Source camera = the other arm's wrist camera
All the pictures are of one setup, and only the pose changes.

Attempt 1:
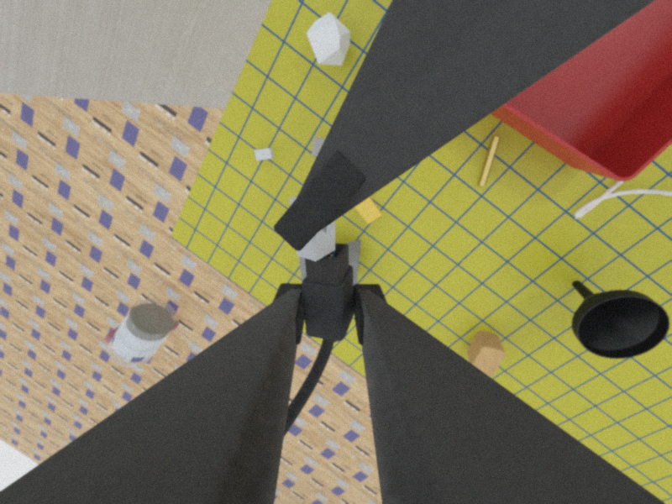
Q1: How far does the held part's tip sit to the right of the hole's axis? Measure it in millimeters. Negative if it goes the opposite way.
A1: -3

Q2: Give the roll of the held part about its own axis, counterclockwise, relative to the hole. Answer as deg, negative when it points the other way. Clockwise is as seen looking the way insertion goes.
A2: -17.7

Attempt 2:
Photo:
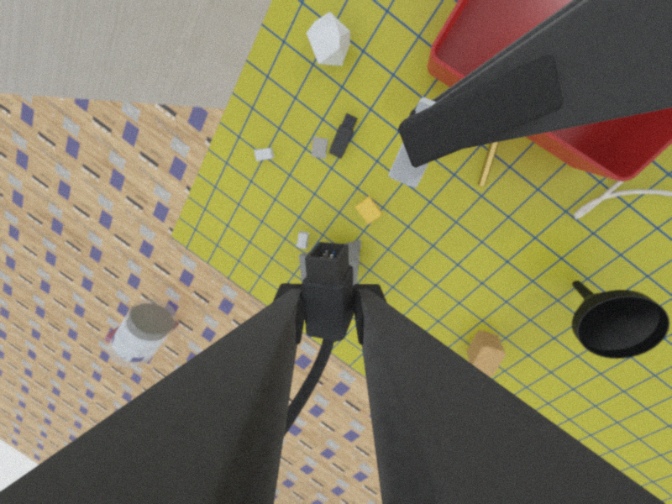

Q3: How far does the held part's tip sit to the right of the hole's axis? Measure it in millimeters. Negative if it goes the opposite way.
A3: +21

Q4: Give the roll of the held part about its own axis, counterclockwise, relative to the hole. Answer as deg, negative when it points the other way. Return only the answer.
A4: 0.0
